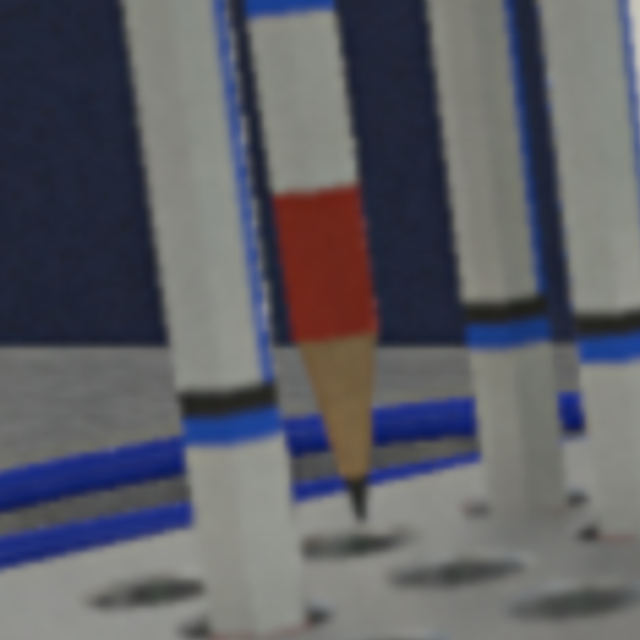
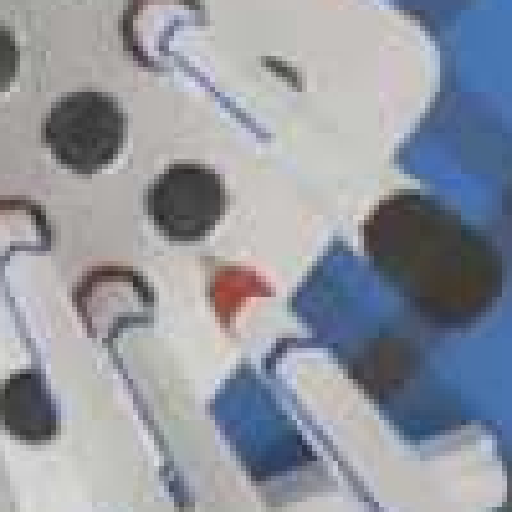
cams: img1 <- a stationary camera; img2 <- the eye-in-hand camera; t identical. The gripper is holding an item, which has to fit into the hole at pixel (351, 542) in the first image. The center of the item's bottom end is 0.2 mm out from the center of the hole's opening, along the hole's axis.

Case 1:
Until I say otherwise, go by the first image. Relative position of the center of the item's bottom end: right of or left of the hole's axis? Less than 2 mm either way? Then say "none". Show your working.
Leading end at (361, 520), hole at (351, 542)
Gap along the axis ≈ 0.2 mm
Pushed straight in, it lands at (362, 522)
Its miss has a component of 13.3 px right
Scale that way ≈ 12.97 px/mm
Offset = 13.3 / 12.97 = 1.0 mm
Answer: none

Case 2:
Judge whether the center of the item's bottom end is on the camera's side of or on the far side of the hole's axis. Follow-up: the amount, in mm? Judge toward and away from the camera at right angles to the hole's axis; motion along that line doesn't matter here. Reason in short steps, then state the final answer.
The first image: leading end at (361, 520), hole at (351, 542)
The second image: leading end at (204, 256), hole at (188, 204)
Let g be the gap along the axis, d the offset away from the first image's camera, and s the offset to the right in the first image
s ≈ 1.0 mm
In the first image it looks 1.6 mm out along the axis: 0.98 g + 0.2 d = 1.6
In the second image it looks 6.4 mm out along the axis: 0.34 g + 0.92 d - 0.21 s = 6.4
Solving: g = 0.2 mm, d = 7.1 mm
Answer: 7.1 mm to the far side

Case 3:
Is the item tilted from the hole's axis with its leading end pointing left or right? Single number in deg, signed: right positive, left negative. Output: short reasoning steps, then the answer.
Leading end at (361, 520)
30 mm back along its center line: (309, 142)
If it were straight, that would be at (314, 142)
The difference has a component of 4.8 px left
At about 13.07 px/mm, that's 4.8 / 13.07 = 0.4 mm
Its rear end leans asin(0.4 / 30) = 1° that way, so its leading end points right
Answer: 1
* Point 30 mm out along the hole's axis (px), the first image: (301, 151)
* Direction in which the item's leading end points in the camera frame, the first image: [0.11, 0.98, 0.17]
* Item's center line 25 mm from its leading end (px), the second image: (256, 320)
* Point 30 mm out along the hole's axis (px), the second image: (247, 276)
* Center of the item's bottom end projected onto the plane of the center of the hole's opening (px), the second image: (204, 256)
